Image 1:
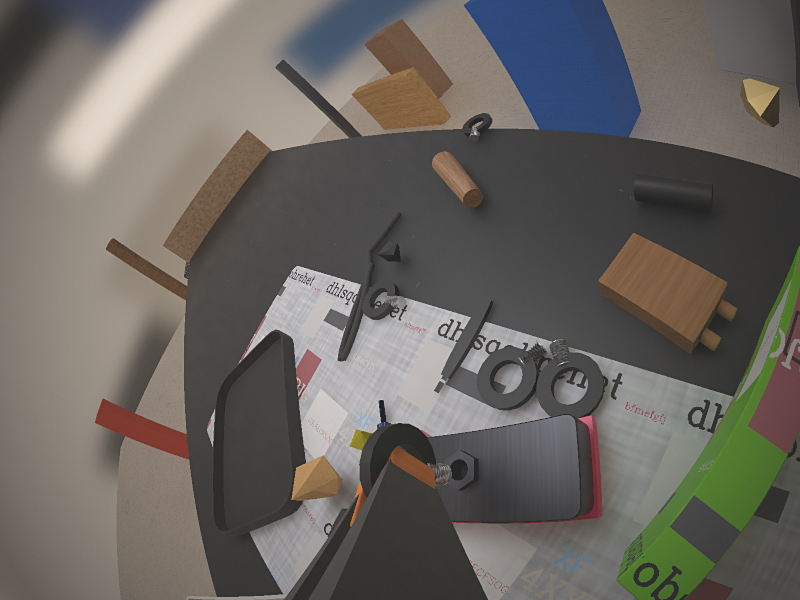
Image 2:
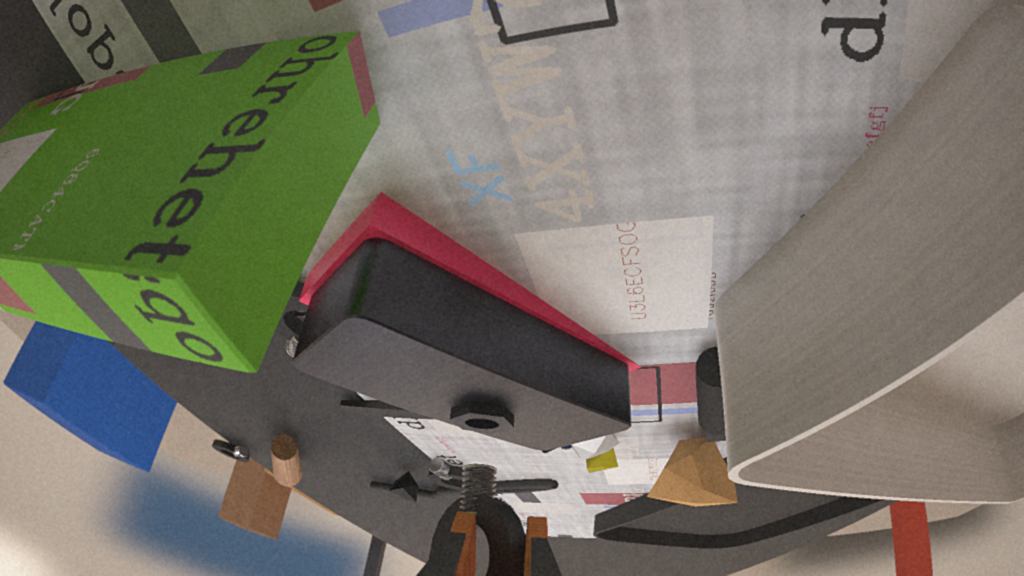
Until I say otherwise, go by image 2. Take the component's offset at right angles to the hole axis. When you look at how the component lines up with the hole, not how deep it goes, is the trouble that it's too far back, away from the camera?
No
